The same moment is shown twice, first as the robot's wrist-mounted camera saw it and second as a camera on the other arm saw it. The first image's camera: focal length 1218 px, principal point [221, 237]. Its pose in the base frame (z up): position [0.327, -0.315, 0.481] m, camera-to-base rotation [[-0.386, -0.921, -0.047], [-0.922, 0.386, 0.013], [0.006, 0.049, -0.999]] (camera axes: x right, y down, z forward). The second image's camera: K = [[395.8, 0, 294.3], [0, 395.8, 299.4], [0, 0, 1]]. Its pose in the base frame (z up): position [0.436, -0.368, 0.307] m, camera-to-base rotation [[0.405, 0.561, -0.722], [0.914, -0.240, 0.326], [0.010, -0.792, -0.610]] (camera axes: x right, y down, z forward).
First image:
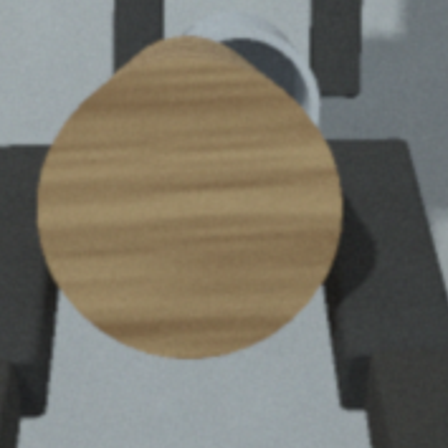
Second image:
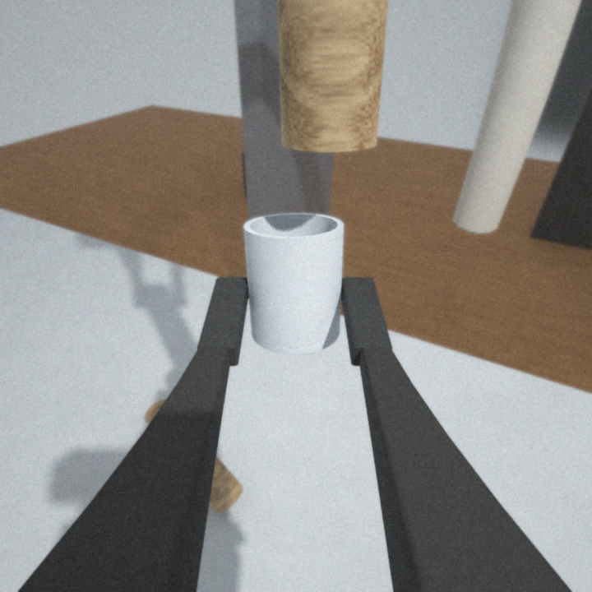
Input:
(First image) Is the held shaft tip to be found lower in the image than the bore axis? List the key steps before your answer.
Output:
Leading end at [188, 111], bore at [240, 108]
Gap along the axis ≈ 22.4 mm
Pushed straight in, it lands at [187, 91]
Its miss has a component of 17.0 px up in the image
Scale that way ≈ 5.34 px/mm
Offset = 17.0 / 5.34 = 3.2 mm
Final answer: no

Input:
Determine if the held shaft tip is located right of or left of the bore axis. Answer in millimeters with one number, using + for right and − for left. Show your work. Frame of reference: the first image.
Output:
Leading end at [188, 111], bore at [240, 108]
Gap along the axis ≈ 22.4 mm
Pushed straight in, it lands at [187, 91]
Its miss has a component of 52.2 px left
Scale that way ≈ 5.37 px/mm
Offset = 52.2 / 5.37 = 9.7 mm
Final answer: -9.7

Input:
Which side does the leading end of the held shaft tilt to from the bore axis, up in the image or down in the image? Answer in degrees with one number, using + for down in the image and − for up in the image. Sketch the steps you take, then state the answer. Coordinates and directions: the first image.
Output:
Leading end at [188, 111]
50 mm back along its center line: [188, 142]
If it were straight, that would be at [188, 174]
The difference has a component of 32.1 px up in the image
At about 7.67 px/mm, that's 32.1 / 7.67 = 4.2 mm
Its rear end leans asin(4.2 / 50) = 5° that way, so its leading end points down in the image
Final answer: 5

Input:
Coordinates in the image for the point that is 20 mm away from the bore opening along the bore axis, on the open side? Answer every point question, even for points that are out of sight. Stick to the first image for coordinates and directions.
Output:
[245, 127]

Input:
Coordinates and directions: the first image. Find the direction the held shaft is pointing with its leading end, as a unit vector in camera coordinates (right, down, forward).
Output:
[-0.03, -0.18, 0.98]

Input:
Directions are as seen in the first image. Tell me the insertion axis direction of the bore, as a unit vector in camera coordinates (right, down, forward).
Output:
[-0.03, -0.26, 0.96]

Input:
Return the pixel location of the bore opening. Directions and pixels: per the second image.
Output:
[293, 224]

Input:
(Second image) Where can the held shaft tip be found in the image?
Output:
[328, 143]

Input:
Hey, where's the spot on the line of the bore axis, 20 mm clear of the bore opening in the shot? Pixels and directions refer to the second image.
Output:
[292, 153]

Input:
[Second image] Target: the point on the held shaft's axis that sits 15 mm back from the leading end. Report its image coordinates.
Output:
[330, 79]

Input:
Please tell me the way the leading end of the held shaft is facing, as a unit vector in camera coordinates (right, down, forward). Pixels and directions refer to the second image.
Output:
[0.02, 0.87, 0.50]

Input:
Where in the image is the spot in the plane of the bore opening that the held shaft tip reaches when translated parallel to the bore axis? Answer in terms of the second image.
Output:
[327, 226]

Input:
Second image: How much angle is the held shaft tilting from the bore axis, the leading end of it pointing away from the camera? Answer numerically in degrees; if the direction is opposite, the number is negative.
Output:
5

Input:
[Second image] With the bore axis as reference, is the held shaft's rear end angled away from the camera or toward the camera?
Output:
toward
